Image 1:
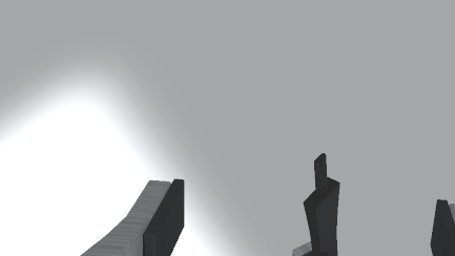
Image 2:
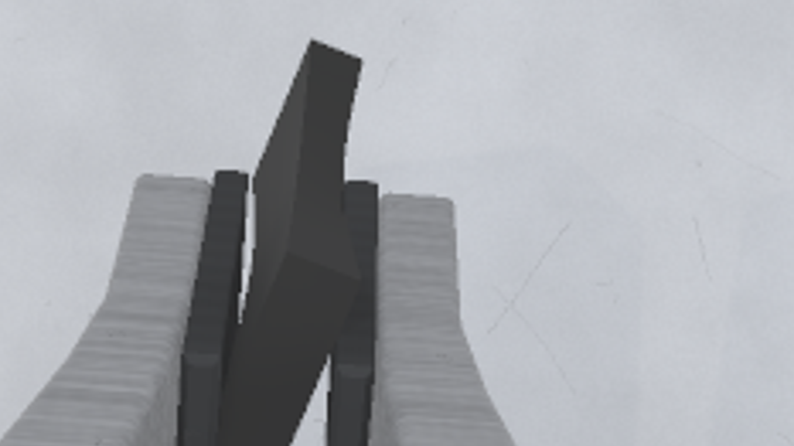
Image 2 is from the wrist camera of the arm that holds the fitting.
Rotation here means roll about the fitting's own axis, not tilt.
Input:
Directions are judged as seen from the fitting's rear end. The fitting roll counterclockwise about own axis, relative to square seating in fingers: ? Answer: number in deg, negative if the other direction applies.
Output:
-18
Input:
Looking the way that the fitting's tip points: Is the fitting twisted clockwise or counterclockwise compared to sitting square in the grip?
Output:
Clockwise
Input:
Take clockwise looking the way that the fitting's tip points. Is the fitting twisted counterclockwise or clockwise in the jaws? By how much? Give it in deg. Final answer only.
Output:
Clockwise, 18 degrees
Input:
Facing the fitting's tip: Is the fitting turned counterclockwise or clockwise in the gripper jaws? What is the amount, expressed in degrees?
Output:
Counterclockwise, 18 degrees
